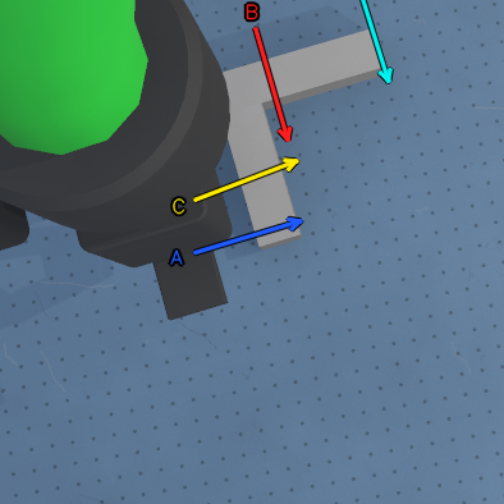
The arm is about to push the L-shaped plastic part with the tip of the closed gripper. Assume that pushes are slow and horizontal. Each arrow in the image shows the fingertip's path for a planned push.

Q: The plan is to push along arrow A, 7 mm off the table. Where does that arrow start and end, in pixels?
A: From [194, 252] to [300, 221]

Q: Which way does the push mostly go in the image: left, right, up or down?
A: right

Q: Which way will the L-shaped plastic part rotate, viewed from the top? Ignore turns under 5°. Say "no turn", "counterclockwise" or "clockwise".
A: counterclockwise
